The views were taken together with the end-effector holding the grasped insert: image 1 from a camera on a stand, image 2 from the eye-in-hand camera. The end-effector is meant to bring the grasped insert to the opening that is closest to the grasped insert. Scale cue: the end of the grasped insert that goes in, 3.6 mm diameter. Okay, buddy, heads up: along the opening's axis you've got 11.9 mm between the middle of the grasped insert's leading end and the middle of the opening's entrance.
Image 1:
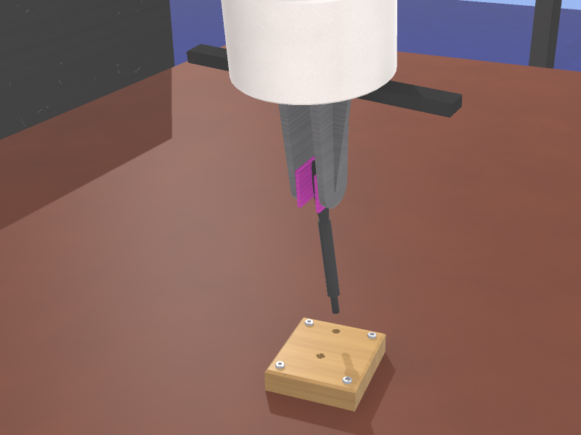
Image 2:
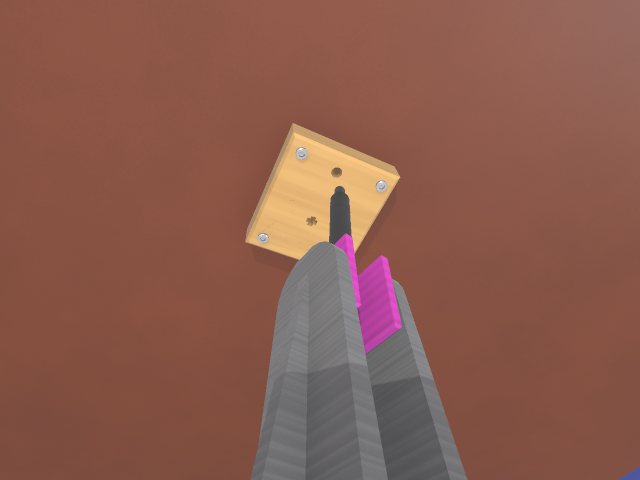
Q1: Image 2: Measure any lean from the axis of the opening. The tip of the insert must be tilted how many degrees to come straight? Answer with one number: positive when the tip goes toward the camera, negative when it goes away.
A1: +8°
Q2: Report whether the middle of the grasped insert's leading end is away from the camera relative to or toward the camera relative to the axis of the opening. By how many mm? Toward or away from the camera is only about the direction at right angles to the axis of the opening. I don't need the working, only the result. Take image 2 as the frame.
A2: away, 1.4 mm
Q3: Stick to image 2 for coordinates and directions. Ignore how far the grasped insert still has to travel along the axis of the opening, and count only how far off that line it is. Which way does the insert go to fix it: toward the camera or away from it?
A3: Toward the camera, 1.4 mm.
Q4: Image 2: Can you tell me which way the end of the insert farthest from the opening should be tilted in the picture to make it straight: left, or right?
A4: Right
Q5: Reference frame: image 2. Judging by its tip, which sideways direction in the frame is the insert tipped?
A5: Right
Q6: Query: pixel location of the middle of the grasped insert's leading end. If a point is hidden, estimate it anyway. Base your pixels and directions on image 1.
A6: (336, 312)
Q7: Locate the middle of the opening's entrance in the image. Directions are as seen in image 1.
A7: (336, 331)
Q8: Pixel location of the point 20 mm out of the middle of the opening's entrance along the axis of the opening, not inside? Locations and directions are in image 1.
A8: (336, 296)
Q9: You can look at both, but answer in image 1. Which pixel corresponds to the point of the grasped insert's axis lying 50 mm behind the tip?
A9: (323, 216)
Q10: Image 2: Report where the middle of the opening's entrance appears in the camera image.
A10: (336, 172)
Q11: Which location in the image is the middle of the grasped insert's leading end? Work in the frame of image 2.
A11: (339, 190)
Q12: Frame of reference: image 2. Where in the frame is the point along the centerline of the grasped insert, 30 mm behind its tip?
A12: (340, 226)
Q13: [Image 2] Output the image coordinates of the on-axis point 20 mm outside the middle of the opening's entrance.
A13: (343, 197)
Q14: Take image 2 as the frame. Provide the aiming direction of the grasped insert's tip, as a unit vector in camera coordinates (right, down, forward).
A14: [0.04, -0.44, 0.90]
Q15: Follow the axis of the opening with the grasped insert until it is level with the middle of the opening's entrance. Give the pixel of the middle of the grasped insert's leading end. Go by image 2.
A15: (336, 176)
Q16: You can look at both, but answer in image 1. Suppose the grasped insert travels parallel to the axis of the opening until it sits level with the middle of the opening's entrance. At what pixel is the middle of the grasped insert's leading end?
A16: (335, 333)
